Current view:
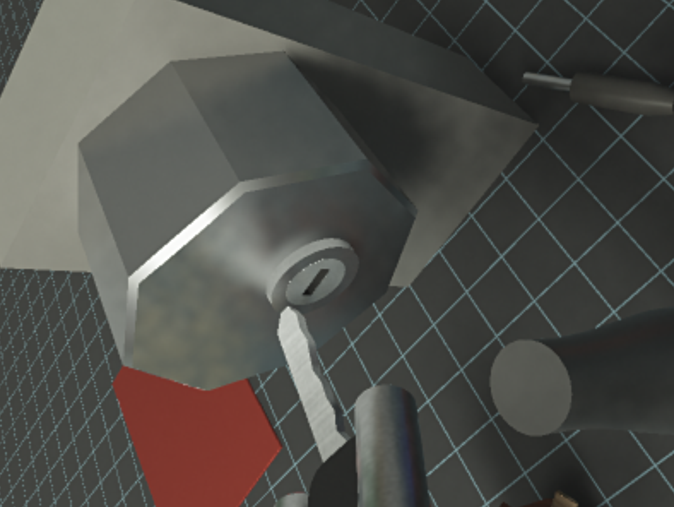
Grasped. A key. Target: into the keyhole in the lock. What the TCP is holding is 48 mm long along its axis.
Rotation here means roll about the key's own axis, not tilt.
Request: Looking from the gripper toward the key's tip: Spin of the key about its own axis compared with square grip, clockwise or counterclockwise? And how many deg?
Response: Clockwise, 12.1 degrees
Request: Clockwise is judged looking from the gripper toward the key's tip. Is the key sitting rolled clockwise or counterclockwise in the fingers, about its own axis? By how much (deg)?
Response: Clockwise, 12.1 degrees
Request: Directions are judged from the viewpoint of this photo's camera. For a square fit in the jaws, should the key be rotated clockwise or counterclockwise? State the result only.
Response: Counterclockwise
